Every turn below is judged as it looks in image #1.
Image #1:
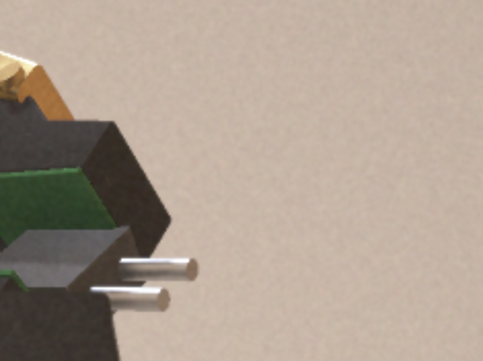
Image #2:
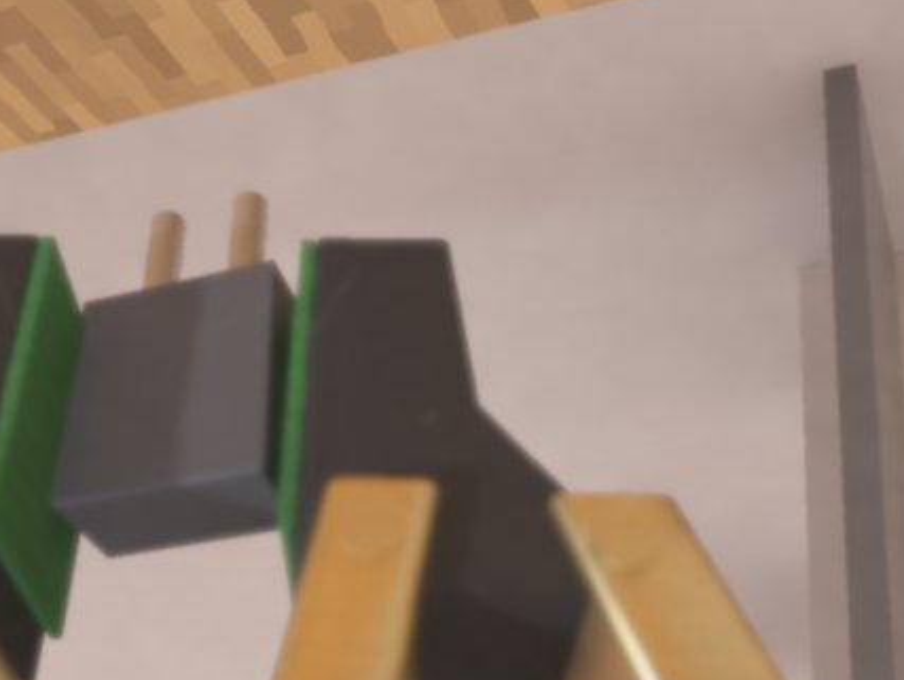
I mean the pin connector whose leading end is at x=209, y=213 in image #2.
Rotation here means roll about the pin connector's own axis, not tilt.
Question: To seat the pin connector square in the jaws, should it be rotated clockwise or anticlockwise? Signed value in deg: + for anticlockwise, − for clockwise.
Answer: 16.8
